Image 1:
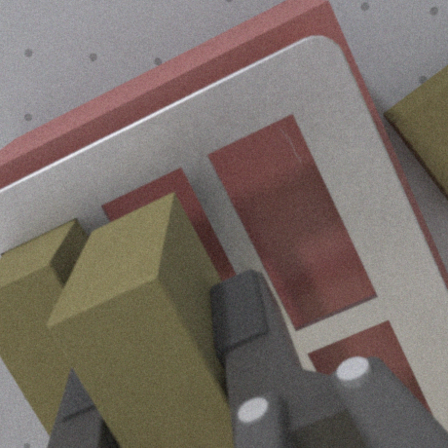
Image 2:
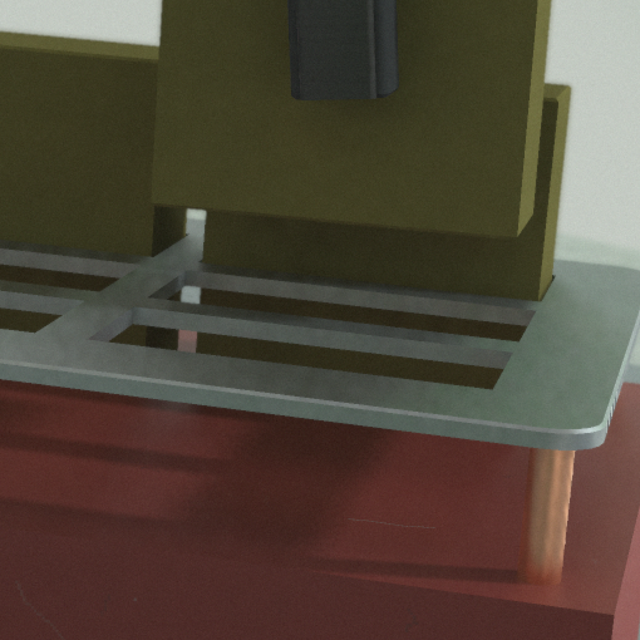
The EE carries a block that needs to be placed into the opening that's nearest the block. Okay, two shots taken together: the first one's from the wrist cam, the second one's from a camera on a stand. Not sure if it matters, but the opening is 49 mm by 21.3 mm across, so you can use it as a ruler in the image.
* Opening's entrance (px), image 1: (187, 275)
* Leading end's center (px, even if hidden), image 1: (183, 302)
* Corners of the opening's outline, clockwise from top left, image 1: (100, 205), (181, 167), (271, 342), (193, 374)
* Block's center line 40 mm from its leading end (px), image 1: (172, 398)
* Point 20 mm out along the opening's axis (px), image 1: (183, 309)
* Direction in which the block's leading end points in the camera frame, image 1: [0.06, -0.30, 0.95]
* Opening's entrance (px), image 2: (344, 304)
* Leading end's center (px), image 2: (344, 211)
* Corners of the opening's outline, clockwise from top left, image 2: (147, 297), (186, 270), (536, 310), (519, 341)
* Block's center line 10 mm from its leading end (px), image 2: (349, 137)
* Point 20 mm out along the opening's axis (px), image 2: (357, 155)
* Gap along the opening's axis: 12.2 mm
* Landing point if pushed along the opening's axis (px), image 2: (336, 301)
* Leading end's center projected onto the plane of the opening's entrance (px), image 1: (185, 281)

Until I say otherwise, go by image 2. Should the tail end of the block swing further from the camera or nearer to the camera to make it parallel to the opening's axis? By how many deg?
0 degrees

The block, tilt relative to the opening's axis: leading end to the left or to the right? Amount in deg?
Right, 1 degree

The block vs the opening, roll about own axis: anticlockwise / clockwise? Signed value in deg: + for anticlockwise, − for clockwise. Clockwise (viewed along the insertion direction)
0

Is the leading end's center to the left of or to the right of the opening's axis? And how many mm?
Left, 1.1 mm

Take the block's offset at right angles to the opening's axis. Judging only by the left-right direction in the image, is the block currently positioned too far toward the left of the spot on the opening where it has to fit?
Yes

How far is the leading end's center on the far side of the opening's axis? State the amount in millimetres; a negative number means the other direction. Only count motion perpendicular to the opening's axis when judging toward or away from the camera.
1.3
